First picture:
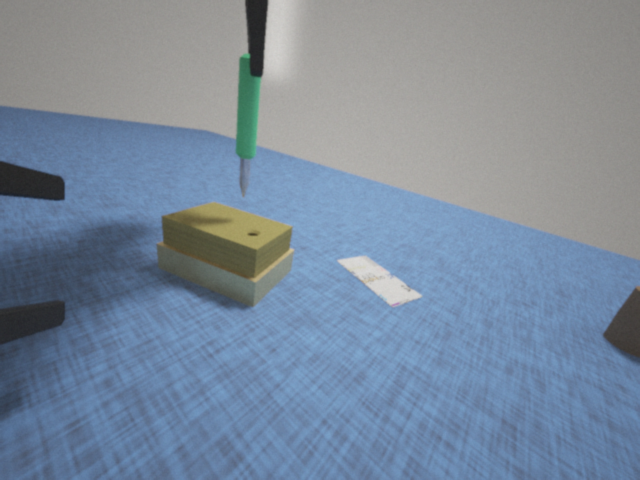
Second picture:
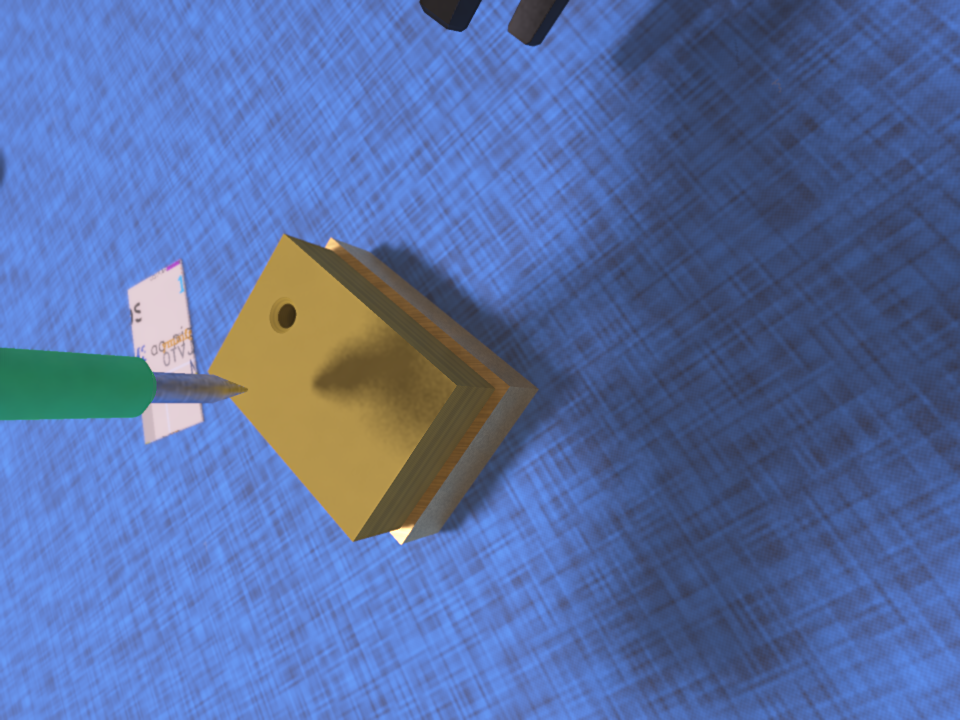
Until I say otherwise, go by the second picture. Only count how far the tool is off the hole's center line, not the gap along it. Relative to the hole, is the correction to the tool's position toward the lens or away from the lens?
Away from the lens

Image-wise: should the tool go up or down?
Up
